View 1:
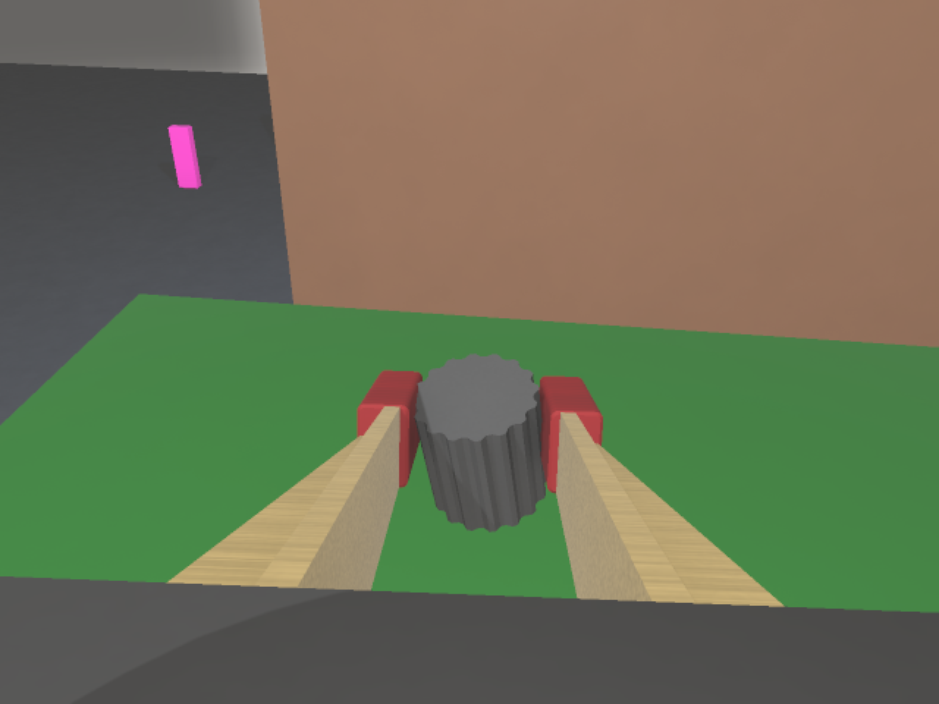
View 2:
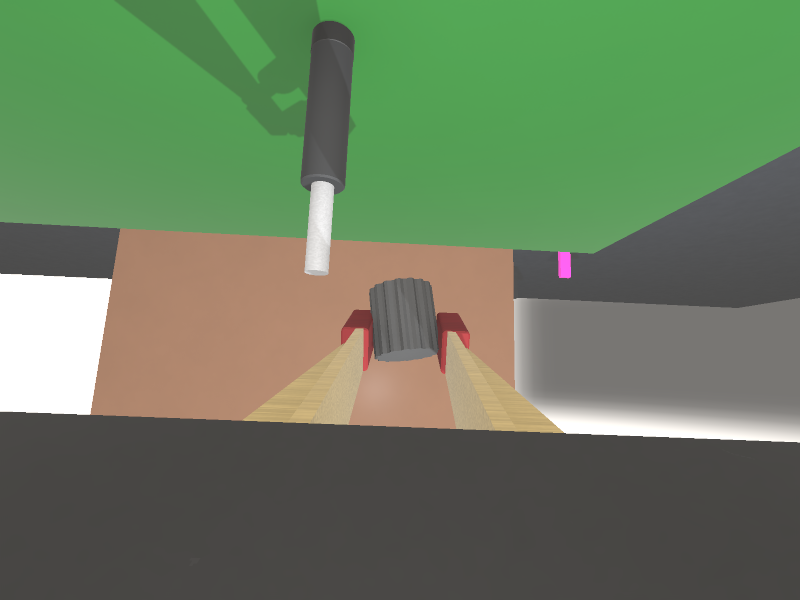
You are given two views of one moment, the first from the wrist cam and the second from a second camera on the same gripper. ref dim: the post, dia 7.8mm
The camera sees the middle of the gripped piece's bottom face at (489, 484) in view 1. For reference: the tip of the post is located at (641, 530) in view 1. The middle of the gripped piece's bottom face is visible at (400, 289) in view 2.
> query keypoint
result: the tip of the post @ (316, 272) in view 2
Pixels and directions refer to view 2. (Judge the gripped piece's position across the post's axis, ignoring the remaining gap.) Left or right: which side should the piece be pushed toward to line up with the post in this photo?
left
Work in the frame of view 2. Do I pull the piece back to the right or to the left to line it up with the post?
left
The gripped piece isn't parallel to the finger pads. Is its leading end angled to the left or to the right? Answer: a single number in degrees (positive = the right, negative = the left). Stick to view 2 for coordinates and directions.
-8
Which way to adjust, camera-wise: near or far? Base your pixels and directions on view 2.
Near.
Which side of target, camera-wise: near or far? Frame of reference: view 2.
Far.
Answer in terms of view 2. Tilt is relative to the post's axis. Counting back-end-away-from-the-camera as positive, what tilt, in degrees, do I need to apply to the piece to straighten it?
9 degrees
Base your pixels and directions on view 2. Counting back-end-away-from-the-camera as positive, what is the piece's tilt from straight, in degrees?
-9 degrees
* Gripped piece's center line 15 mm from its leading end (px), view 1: (480, 429)
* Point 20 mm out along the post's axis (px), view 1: (658, 443)
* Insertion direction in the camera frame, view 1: [-0.02, 0.85, 0.52]
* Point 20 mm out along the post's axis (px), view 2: (312, 332)
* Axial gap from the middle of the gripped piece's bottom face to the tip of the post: 0.0032 m
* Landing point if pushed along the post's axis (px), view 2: (400, 280)
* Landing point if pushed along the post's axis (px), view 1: (489, 497)
